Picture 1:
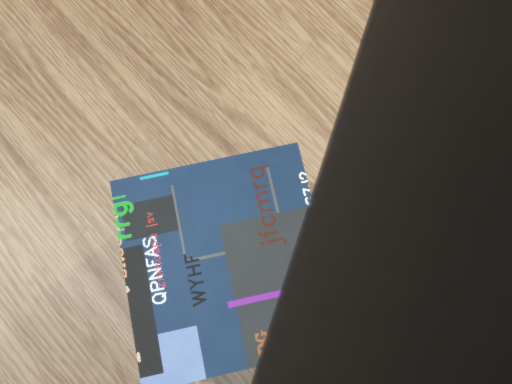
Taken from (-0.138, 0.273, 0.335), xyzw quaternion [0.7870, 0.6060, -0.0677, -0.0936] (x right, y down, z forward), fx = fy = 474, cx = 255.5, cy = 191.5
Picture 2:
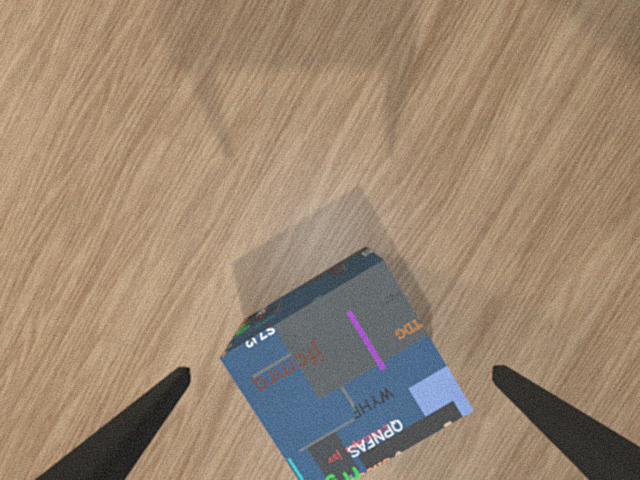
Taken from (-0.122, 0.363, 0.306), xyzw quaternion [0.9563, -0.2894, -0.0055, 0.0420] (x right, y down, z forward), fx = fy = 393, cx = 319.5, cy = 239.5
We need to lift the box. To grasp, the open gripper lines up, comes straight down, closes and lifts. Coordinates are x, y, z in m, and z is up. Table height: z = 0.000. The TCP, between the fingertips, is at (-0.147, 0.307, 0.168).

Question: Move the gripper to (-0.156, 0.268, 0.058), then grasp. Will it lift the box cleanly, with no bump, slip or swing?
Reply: No.

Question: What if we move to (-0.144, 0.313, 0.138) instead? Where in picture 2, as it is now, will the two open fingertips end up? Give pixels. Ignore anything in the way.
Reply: (209, 331) and (459, 329)
